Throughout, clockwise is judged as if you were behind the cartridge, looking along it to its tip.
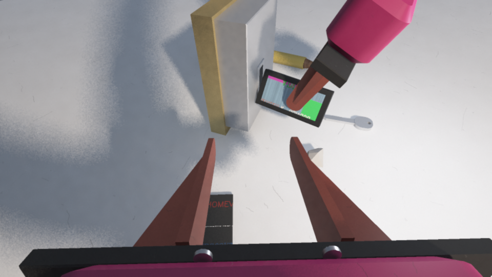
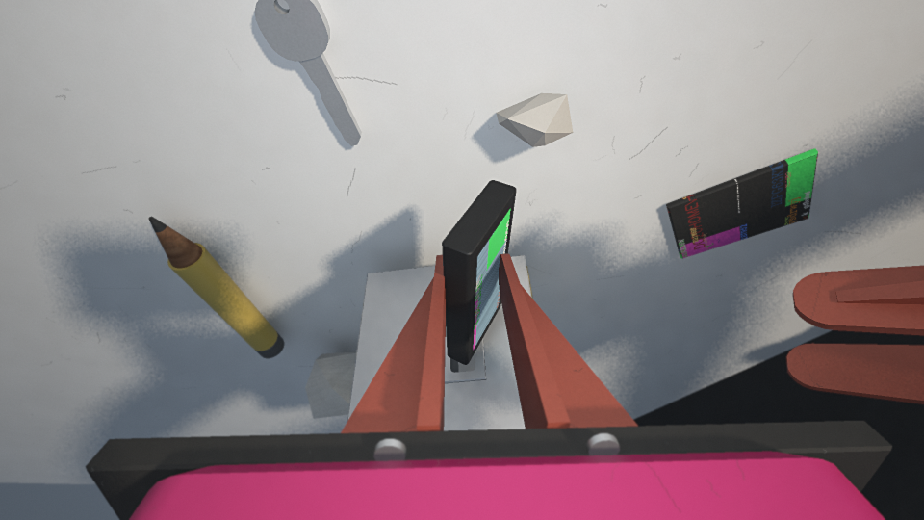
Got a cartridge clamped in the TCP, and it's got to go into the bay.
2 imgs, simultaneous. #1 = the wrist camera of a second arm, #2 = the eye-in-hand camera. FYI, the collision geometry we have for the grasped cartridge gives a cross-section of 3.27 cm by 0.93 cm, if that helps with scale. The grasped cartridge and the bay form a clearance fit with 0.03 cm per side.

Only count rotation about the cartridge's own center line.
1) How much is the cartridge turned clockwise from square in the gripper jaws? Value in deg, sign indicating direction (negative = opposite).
29
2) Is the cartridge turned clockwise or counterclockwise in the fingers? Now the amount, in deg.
clockwise, 29 degrees
